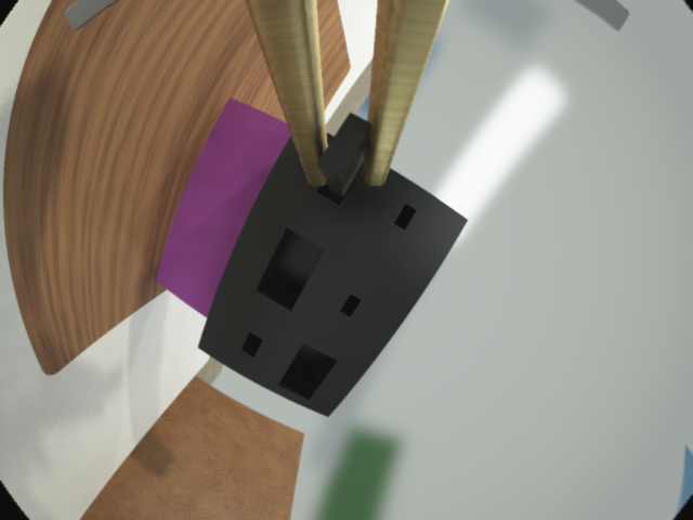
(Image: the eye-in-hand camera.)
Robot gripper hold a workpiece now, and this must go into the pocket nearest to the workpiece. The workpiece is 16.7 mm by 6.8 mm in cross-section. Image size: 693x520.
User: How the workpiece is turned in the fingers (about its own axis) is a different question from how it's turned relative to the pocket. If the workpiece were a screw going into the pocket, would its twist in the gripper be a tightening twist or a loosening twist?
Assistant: It would be a tightening twist of 30 degrees.
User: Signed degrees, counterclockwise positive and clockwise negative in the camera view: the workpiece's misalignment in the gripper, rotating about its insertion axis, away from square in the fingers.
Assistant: -30°
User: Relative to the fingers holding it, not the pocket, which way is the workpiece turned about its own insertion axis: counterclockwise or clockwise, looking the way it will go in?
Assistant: Clockwise
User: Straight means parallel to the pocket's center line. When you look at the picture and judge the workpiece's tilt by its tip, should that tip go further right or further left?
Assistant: The tip should go further right.
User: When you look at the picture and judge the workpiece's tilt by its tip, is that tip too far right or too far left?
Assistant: The tip is too far left.
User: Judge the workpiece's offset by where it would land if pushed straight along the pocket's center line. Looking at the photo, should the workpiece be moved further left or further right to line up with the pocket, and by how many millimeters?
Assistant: Further left, 3 mm
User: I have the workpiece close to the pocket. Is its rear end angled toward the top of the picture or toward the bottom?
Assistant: Top
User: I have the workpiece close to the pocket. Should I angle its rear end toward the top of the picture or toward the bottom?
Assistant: Bottom
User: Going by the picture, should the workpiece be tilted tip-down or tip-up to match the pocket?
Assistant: tip-up
